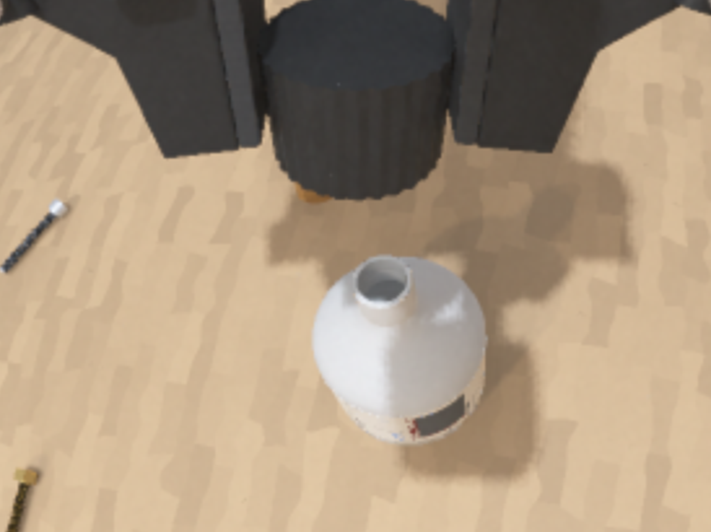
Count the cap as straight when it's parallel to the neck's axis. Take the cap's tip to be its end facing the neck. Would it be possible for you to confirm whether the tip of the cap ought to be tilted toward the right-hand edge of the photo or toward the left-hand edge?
It ought to be tilted toward the right-hand edge.
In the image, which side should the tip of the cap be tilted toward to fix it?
Right
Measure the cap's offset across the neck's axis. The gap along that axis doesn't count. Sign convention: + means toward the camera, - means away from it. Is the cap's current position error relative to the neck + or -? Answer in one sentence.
The error is +.
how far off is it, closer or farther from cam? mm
closer, 25.2 mm
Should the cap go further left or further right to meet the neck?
left
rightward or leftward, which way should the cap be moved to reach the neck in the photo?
leftward
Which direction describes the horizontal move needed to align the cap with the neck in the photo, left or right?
Left
